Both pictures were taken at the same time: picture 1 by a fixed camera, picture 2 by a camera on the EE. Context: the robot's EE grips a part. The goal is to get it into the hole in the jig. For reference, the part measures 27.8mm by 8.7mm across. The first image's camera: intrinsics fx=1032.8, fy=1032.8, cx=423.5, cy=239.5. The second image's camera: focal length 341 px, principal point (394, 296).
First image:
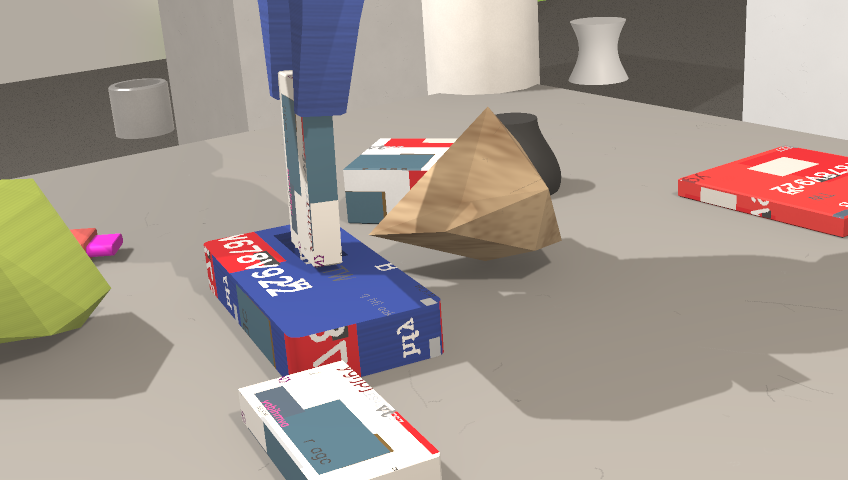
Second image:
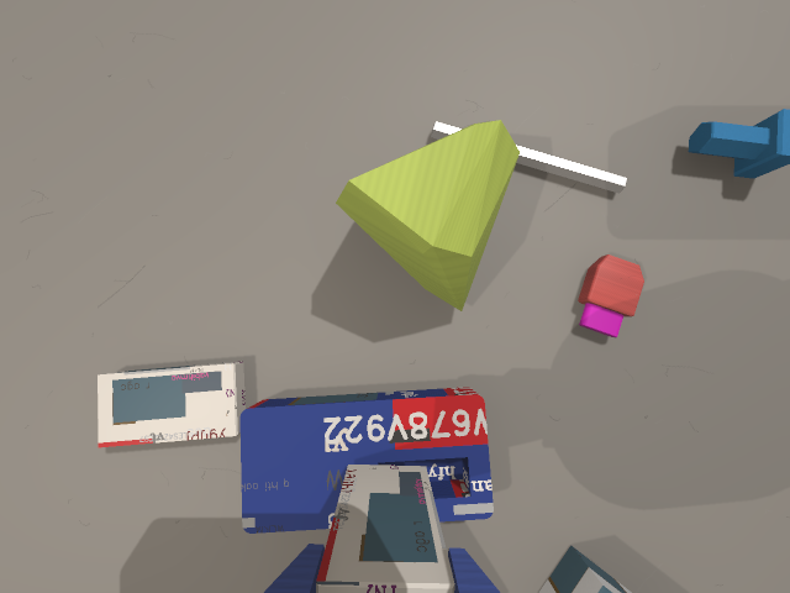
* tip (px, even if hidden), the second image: (386, 476)
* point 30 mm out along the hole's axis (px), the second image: (433, 528)
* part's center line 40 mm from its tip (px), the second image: (385, 556)
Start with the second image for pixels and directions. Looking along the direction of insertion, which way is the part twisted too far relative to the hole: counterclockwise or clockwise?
clockwise
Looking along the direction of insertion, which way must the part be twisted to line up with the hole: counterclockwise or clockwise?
counterclockwise
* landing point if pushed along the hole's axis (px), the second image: (386, 474)
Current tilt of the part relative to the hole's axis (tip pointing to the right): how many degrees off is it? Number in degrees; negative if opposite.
-1
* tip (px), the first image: (316, 253)
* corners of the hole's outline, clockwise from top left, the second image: (377, 462), (468, 457), (471, 496), (380, 502)
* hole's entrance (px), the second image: (424, 479)
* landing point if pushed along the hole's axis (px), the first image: (316, 258)
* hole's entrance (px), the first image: (309, 244)
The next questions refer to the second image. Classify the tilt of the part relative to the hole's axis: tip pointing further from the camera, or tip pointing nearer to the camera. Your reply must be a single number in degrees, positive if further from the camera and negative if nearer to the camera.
-2
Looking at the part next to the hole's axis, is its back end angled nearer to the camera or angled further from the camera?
further
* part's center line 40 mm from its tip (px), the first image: (306, 124)
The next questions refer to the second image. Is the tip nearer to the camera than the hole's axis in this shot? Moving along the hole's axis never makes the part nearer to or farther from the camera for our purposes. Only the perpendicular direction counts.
yes
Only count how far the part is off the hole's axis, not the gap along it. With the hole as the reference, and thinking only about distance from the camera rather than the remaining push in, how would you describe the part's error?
Closer to the camera than the target
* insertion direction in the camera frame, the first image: [0.06, 0.94, 0.33]
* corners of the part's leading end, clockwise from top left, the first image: (293, 243), (317, 239), (340, 263), (315, 267)
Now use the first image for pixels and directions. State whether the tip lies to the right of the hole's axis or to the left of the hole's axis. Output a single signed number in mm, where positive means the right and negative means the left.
2
